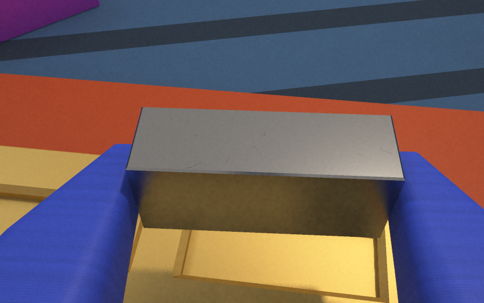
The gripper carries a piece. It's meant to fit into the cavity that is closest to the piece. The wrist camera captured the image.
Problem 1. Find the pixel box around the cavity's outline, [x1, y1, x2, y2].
[179, 209, 381, 295]
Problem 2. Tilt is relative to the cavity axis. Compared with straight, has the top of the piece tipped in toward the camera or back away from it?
It has tipped 3 degrees back away from the camera.
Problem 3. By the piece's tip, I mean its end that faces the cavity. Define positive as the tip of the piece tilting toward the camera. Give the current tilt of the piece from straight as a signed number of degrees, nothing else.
3
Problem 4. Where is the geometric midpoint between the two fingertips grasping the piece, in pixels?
(263, 157)
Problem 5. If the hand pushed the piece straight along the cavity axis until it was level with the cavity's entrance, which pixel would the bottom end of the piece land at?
(260, 258)
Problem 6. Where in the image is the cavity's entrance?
(281, 249)
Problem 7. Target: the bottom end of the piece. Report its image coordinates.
(261, 202)
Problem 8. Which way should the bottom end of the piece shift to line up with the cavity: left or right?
right
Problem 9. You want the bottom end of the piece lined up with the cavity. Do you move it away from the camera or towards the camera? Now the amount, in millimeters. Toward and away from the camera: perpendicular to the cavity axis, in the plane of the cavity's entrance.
3 mm away
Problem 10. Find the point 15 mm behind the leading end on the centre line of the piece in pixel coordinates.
(263, 162)
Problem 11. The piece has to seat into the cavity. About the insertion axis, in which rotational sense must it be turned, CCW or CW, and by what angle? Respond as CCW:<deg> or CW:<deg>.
CW:5
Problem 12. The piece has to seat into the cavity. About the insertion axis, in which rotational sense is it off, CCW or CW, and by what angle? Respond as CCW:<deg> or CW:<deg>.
CCW:5
